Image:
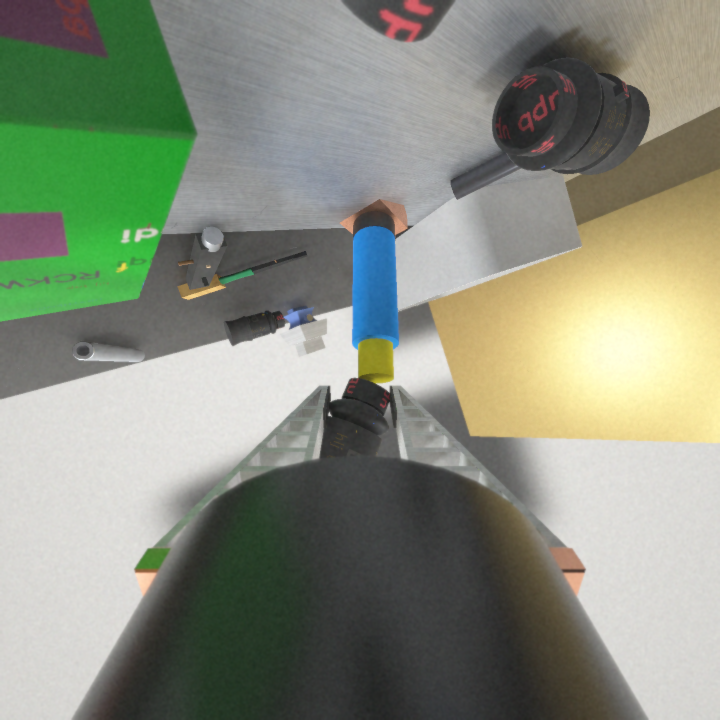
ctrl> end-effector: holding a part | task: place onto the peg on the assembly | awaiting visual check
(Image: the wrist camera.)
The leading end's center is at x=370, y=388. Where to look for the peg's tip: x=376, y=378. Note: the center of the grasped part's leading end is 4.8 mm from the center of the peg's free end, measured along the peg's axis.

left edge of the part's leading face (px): x=349, y=380
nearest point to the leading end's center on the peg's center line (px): x=376, y=388

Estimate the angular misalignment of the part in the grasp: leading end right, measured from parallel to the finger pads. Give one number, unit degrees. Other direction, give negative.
22

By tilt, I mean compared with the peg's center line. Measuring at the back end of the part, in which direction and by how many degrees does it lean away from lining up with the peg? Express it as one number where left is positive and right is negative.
+22°

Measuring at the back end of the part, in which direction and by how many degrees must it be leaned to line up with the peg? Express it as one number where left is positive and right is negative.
-22°
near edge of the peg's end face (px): x=376, y=373
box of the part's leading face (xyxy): [349, 377, 391, 398]
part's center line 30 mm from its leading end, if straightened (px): x=370, y=450
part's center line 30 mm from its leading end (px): x=346, y=445
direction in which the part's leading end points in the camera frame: [0.38, -0.86, 0.34]
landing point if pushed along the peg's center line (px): x=370, y=378
